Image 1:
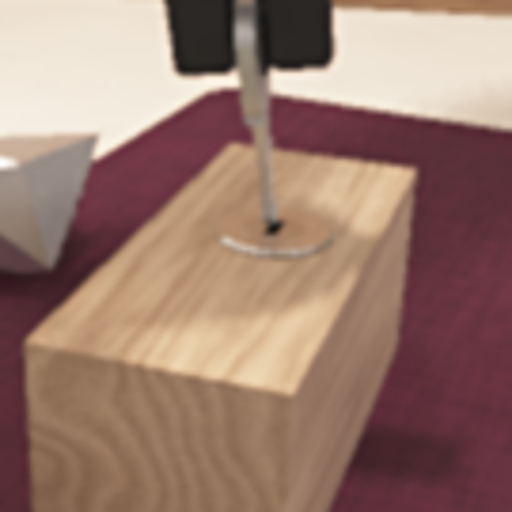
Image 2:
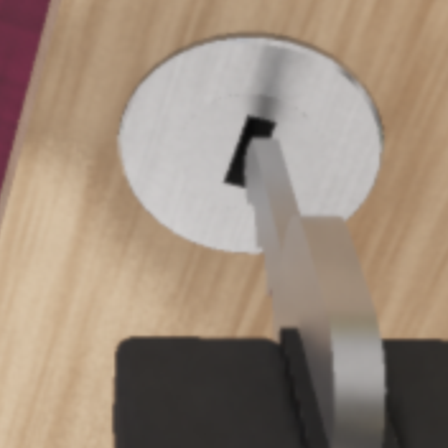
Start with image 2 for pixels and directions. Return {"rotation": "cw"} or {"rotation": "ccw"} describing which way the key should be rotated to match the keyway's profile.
{"rotation": "cw"}
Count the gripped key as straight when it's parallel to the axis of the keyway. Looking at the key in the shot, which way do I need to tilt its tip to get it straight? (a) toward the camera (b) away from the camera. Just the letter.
a
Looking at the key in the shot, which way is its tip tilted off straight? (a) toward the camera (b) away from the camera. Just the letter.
b
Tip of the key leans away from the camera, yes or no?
Yes
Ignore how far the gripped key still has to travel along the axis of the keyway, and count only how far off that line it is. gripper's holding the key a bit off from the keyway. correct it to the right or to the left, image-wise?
to the left
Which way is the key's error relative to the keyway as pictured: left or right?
Right
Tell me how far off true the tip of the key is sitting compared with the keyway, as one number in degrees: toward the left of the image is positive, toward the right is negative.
8°
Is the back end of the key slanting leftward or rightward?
It slants rightward.
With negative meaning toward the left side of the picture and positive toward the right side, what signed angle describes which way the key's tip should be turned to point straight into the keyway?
+8°
